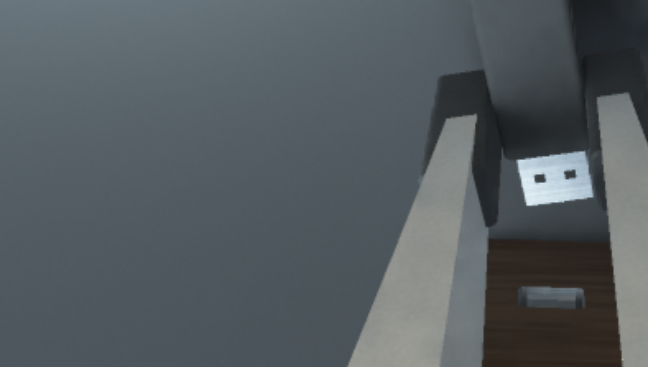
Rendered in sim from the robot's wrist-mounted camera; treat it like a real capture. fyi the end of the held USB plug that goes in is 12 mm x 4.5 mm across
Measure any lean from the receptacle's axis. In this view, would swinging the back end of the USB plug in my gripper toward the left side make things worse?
Yes
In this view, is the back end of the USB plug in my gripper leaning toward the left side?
Yes
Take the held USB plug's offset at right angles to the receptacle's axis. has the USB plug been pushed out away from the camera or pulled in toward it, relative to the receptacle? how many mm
pulled in toward the camera, 4.3 mm
